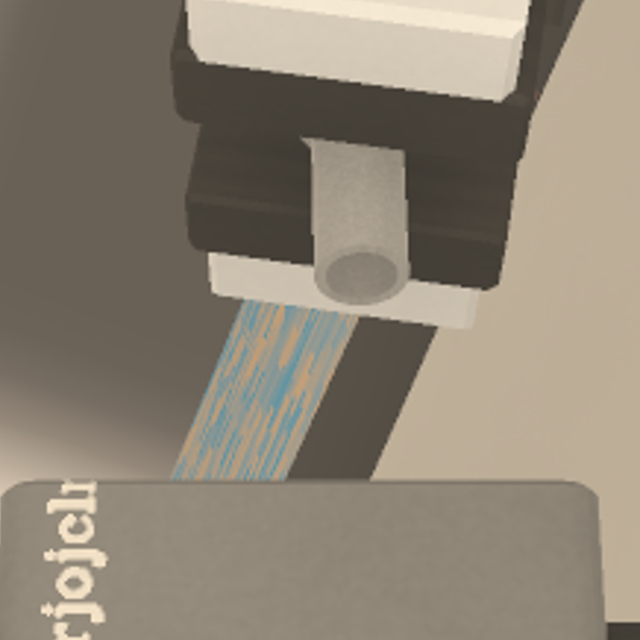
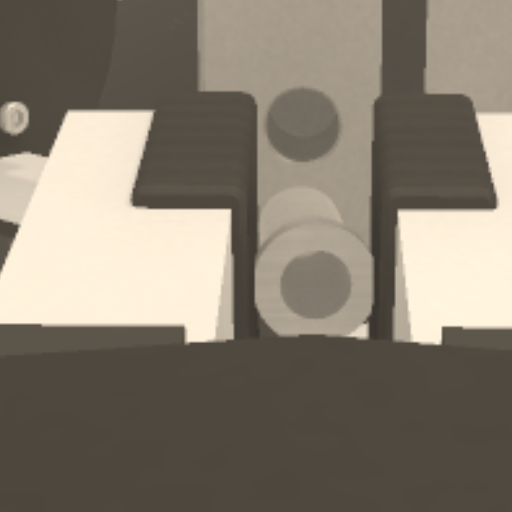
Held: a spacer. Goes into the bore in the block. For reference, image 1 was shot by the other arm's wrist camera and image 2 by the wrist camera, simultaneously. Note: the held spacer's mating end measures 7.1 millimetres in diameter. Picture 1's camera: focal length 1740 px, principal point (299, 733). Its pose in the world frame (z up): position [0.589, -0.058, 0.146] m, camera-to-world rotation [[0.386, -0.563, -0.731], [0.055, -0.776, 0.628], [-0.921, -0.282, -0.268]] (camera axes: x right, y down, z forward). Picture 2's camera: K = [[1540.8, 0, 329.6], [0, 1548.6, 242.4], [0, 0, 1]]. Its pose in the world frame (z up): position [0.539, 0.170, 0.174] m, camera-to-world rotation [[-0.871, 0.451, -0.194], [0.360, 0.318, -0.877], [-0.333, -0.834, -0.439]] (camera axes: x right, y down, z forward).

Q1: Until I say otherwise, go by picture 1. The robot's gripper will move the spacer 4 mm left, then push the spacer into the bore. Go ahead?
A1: No. Tilt the spacer's rear end 5° to the near side, pivoting on its tip. Then make that move, and push it straight in.
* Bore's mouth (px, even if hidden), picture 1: (306, 542)
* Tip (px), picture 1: (361, 276)
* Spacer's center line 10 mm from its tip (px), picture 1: (358, 170)
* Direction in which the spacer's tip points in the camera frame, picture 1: [0.01, 0.92, -0.39]
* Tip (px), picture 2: (299, 226)
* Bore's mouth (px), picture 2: (302, 126)
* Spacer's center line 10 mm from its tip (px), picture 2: (308, 259)
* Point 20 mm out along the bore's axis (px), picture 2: (300, 174)
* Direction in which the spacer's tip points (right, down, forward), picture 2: [-0.09, -0.27, 0.96]
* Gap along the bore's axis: 22 mm
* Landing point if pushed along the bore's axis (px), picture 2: (302, 167)
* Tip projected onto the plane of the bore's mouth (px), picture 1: (365, 542)
